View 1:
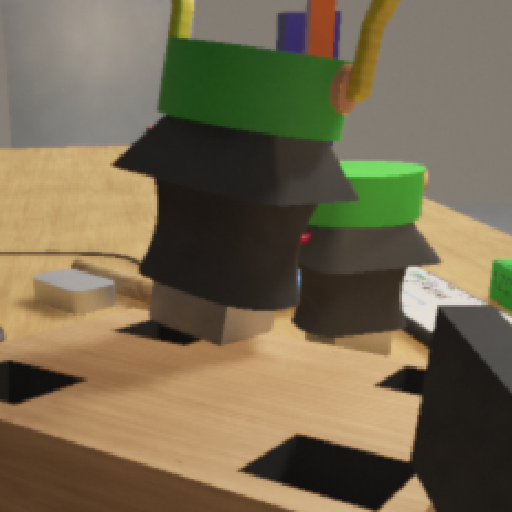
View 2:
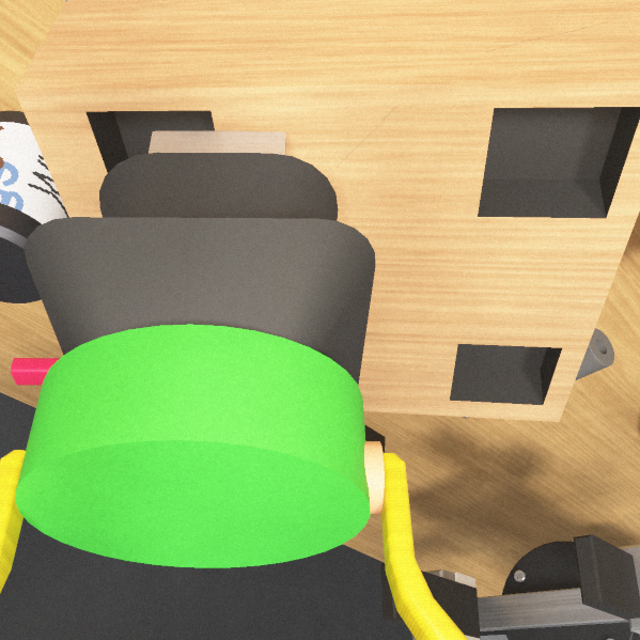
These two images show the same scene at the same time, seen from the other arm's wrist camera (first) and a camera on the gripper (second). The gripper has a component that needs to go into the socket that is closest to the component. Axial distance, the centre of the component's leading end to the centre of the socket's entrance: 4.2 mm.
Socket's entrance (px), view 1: (170, 330)
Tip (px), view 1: (209, 326)
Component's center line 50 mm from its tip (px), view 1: (239, 162)
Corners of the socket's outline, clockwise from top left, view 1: (109, 330), (158, 316), (230, 330), (184, 346)
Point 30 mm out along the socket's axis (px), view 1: (175, 236)
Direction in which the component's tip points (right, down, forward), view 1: [-0.14, 0.93, 0.34]
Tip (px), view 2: (223, 181)
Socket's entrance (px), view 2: (162, 165)
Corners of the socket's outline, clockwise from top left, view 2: (85, 111), (210, 110), (231, 213), (121, 211)
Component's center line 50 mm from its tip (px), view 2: (208, 359)
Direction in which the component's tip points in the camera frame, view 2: [0.01, -0.81, 0.58]
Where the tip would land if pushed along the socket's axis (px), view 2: (227, 169)
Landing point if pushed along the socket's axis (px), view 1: (209, 339)

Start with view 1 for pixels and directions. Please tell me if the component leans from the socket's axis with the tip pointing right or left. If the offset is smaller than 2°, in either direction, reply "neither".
Left

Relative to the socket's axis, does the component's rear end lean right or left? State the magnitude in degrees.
Right, 5.9°

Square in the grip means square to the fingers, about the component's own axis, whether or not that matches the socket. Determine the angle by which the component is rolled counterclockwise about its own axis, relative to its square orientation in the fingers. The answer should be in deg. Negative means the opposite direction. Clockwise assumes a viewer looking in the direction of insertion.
0.0

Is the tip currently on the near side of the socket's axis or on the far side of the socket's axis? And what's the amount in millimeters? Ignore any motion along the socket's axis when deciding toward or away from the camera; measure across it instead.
Near side, 8.6 mm

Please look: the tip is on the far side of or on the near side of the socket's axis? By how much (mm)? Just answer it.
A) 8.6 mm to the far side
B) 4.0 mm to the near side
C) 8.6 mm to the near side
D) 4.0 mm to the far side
C

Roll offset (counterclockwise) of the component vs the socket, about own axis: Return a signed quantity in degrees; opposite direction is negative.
-5.6

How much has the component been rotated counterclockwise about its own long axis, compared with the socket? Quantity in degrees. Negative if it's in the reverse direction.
-5.6

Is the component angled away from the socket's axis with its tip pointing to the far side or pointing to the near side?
Far side

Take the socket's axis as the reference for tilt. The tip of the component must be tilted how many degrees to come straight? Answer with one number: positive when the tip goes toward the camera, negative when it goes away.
+3.9°
